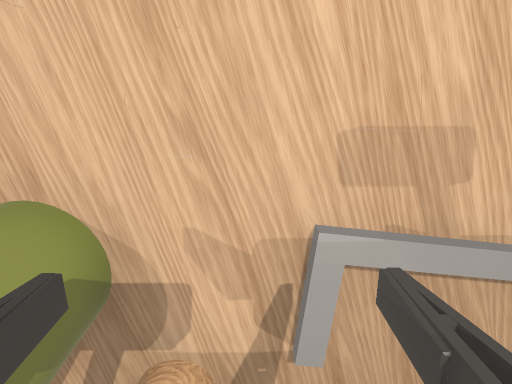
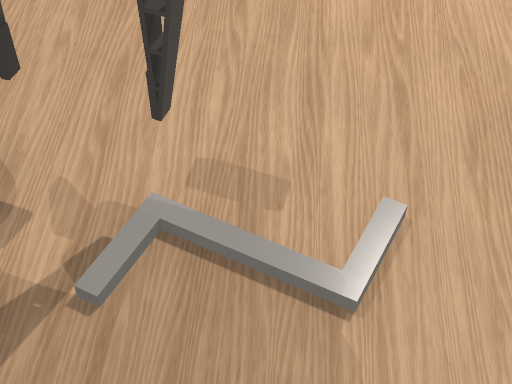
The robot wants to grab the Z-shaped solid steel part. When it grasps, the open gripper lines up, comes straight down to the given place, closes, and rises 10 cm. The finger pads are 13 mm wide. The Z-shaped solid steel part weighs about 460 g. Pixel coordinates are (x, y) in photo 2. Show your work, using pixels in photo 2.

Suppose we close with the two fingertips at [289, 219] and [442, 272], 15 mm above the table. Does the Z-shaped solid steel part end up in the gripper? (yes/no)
Way in: clear.
Between the pads: nothing. They close 4 mm short of it.
Answer: no
